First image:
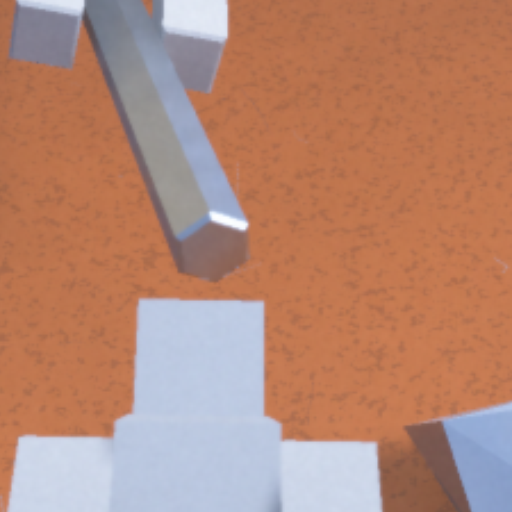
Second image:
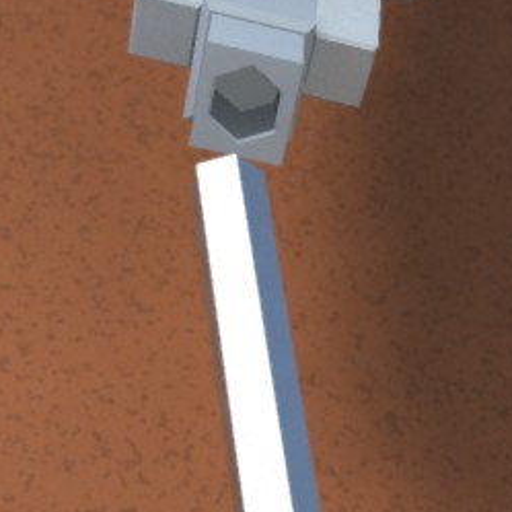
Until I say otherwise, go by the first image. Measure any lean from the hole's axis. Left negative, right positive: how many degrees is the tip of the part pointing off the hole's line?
14°

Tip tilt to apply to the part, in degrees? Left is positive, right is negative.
+14°

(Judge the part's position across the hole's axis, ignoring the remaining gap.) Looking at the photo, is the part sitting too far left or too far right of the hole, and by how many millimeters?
Too far right, 1.1 mm

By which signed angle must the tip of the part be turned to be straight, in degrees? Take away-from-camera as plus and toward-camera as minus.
+28°

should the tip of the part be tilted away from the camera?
yes

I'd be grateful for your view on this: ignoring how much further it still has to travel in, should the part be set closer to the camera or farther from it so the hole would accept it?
closer

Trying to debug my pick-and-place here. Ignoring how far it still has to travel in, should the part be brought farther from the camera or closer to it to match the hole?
Closer

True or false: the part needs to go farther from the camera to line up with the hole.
False
